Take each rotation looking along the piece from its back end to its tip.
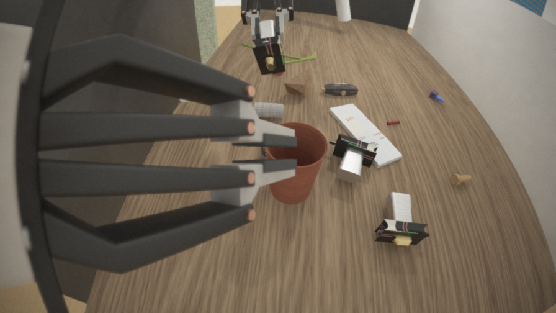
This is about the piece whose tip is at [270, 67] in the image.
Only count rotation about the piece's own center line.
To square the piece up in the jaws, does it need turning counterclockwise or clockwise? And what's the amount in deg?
Counterclockwise, 4 deg
